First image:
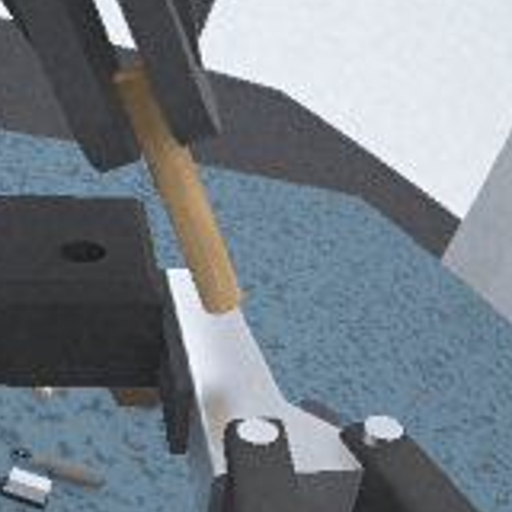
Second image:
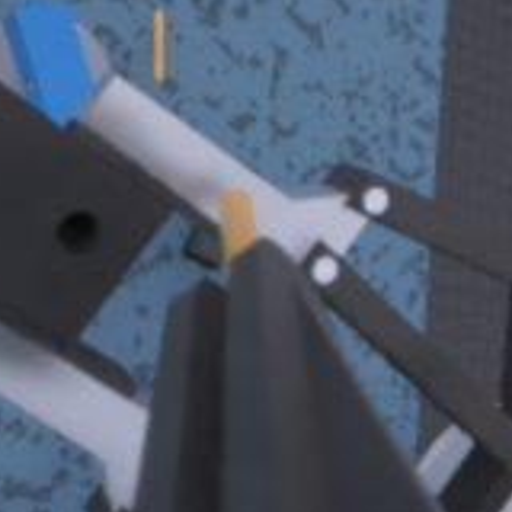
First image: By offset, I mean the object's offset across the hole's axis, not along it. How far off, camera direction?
14.5 mm too close to the camera.
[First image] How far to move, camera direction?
14.5 mm away from the camera.
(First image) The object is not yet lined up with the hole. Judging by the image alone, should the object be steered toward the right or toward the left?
Toward the left
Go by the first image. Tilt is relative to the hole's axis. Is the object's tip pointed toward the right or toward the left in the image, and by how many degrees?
Toward the right, 23.6°
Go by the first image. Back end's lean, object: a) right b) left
b
